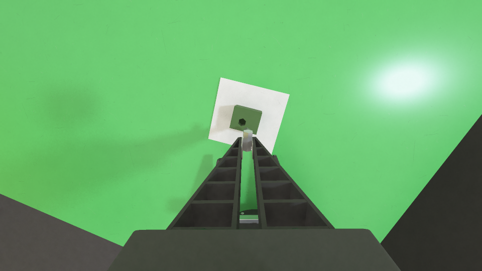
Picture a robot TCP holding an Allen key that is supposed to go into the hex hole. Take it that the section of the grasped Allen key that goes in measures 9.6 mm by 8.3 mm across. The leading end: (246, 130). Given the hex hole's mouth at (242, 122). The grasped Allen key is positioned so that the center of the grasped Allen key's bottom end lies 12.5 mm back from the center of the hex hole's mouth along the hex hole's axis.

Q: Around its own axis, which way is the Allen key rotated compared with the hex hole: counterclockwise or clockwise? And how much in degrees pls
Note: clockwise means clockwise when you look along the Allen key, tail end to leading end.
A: Can't tell exactly from this view: somewhere between 9.0° clockwise and 22.0° counterclockwise. A closer look or another angle would help.
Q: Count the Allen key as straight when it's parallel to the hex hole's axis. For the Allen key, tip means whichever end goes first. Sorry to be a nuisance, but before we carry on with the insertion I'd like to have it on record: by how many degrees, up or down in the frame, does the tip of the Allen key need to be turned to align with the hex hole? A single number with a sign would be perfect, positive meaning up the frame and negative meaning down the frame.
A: -7.9°
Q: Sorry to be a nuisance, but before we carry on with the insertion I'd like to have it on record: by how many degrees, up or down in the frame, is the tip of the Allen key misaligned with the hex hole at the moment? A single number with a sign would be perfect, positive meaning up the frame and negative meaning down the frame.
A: +7.9°
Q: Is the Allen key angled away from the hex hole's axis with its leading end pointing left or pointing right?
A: Left
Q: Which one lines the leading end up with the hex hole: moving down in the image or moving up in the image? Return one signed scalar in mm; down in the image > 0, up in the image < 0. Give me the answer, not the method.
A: -8.3
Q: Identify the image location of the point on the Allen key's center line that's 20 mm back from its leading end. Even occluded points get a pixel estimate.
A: (246, 137)
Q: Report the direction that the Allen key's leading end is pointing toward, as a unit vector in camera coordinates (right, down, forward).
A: [0.02, -0.36, 0.93]
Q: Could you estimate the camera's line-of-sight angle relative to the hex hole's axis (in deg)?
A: 10.3
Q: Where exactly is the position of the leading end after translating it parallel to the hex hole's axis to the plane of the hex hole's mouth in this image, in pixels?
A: (247, 128)
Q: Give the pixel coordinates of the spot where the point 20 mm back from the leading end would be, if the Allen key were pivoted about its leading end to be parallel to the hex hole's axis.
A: (245, 134)
